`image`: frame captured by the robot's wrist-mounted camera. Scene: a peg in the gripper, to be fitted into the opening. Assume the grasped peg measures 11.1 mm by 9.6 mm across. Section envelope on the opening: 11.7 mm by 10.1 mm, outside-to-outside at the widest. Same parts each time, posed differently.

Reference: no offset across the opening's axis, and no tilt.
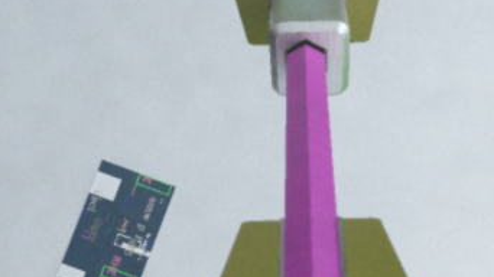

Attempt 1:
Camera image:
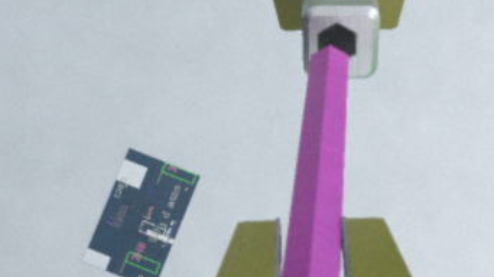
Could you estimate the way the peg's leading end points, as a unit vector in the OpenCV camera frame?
[0.06, -0.67, 0.74]

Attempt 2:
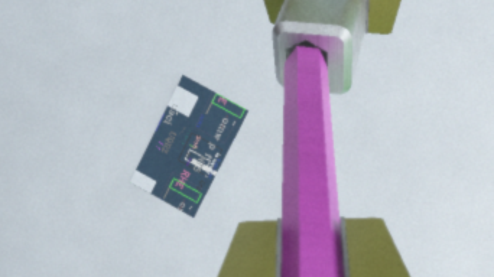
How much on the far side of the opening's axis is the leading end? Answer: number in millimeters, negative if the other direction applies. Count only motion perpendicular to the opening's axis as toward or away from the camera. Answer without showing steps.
0.1
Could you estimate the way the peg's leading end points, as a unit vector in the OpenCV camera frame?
[-0.02, -0.67, 0.74]

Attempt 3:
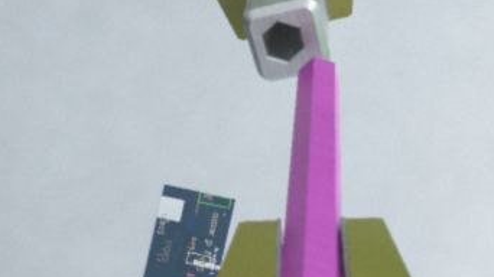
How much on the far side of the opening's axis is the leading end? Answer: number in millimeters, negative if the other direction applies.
4.1
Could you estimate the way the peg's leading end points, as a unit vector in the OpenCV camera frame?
[0.02, -0.64, 0.77]

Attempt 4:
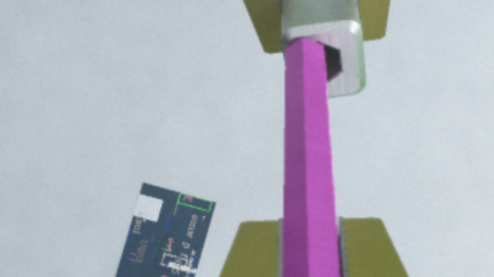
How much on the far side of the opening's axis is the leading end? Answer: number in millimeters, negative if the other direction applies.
-2.2
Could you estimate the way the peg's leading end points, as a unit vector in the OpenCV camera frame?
[-0.02, -0.70, 0.72]

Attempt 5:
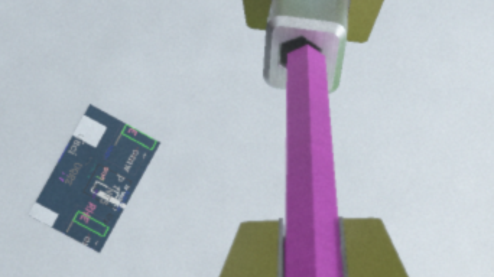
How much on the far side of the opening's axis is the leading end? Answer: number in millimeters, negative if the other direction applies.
0.5
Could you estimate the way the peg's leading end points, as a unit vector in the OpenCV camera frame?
[-0.02, -0.67, 0.74]

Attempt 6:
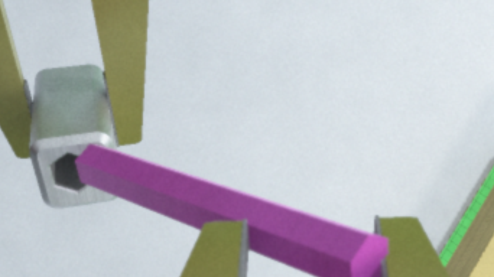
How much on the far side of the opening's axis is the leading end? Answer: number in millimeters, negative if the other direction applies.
-7.5
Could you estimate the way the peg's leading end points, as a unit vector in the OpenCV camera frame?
[-0.73, -0.27, 0.63]

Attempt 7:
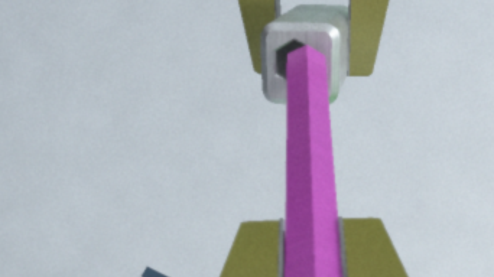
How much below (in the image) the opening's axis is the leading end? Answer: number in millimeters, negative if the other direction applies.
0.1
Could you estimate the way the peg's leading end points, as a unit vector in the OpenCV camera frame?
[-0.02, -0.67, 0.74]
